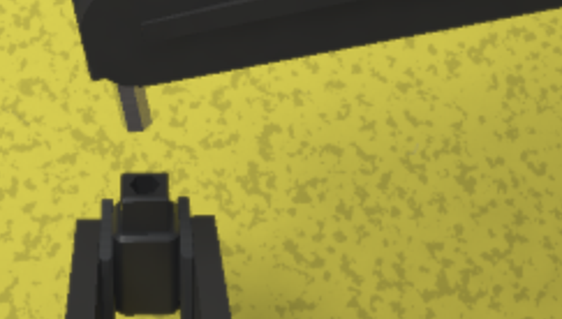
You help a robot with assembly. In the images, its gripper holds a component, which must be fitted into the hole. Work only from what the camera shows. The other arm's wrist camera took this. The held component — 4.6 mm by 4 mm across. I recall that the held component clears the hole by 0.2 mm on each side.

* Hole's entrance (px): [144, 184]
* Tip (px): [137, 125]
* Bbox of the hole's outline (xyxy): [129, 175, 159, 193]
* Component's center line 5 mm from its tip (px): [131, 96]
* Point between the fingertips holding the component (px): [74, 11]
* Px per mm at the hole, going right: 6.3
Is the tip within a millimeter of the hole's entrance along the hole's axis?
No
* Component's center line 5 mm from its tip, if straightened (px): [137, 97]
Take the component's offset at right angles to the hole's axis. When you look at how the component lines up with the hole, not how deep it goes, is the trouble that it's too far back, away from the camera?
No
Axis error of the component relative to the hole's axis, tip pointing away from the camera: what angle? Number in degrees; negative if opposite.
-5
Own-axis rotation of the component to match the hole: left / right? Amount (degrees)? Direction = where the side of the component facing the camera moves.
Hard to tell from this view: somewhere between 4° left and 25° right. I'd look again from closer, or from another side.
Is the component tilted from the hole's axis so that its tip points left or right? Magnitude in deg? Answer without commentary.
Right, 10°
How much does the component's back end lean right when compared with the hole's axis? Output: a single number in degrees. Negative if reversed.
-10
